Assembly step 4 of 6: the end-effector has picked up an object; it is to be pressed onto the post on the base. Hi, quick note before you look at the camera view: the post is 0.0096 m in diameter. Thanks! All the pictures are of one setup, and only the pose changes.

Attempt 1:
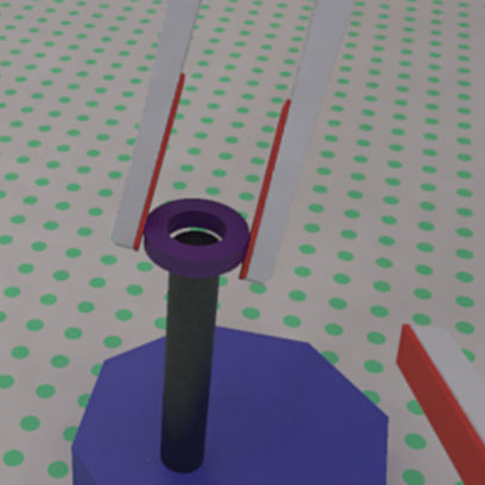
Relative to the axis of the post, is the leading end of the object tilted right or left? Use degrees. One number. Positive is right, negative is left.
-0.2

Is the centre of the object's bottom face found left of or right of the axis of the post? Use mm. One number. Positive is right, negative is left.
-0.2
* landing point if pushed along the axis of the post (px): [195, 246]

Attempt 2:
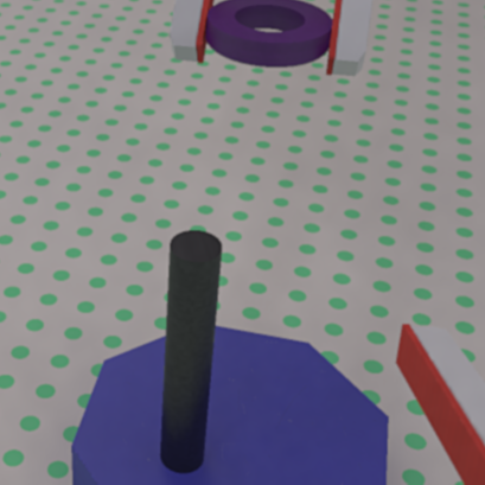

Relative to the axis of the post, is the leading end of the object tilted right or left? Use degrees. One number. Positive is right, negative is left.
-0.7

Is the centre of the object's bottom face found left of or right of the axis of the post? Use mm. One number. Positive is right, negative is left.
8.8
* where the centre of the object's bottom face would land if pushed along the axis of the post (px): [244, 250]

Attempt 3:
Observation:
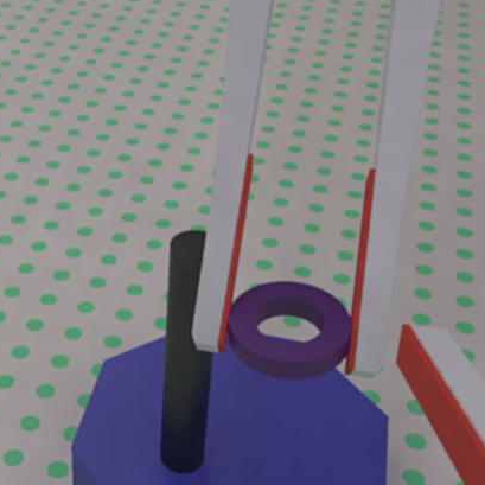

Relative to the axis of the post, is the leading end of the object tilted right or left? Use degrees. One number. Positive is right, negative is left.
3.8

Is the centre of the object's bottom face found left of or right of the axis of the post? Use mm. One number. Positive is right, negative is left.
16.9
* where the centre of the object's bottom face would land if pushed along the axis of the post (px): [287, 341]

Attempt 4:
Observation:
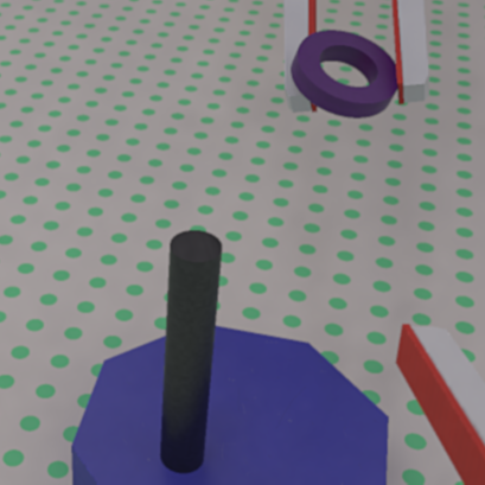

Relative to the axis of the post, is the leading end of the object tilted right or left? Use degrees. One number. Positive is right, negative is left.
-12.8

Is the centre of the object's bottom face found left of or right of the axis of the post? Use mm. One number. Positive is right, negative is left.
22.2
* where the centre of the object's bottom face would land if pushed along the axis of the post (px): [323, 190]

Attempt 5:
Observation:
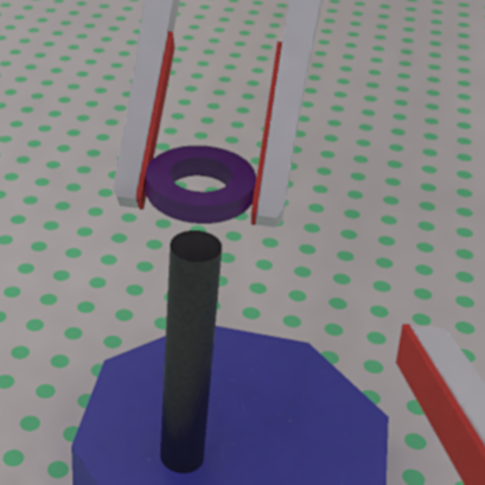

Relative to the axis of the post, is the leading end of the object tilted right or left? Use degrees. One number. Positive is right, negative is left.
0.0

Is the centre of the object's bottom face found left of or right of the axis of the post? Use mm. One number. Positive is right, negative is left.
0.0
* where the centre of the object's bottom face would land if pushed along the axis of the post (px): [196, 245]

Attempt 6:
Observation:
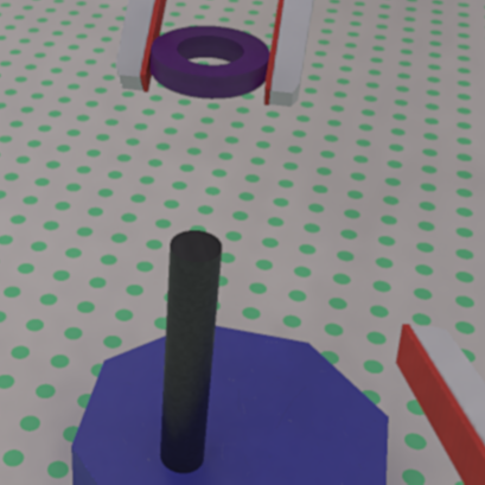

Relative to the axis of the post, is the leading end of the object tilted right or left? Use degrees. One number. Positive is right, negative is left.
-0.7

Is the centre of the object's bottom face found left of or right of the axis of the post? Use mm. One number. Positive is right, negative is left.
0.1
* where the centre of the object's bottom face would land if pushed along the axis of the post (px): [197, 240]
